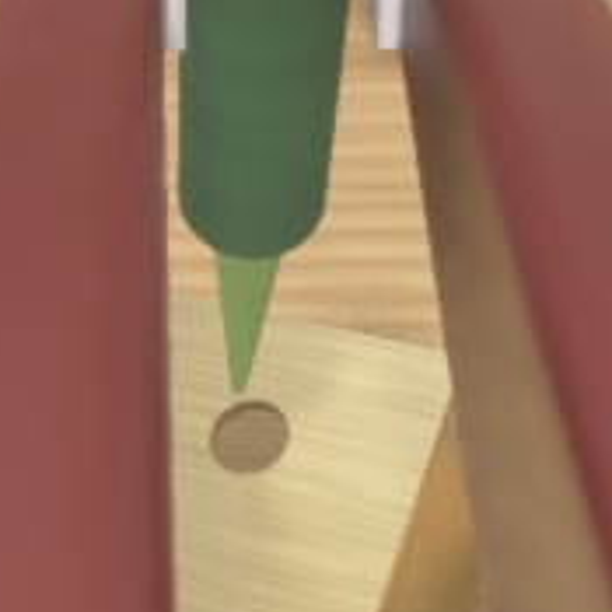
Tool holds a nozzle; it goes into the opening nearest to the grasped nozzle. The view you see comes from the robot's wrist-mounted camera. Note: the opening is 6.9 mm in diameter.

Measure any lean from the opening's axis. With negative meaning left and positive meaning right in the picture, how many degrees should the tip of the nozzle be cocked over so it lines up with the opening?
11°
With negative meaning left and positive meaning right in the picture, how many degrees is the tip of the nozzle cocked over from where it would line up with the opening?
-11°
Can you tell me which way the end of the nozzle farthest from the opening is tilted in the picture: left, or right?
Right
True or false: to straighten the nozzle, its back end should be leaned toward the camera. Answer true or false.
false
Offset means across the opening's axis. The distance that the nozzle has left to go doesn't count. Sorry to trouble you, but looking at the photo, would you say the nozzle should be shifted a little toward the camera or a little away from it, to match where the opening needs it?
toward
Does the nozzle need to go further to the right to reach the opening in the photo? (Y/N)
N
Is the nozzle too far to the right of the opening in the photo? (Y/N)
Y
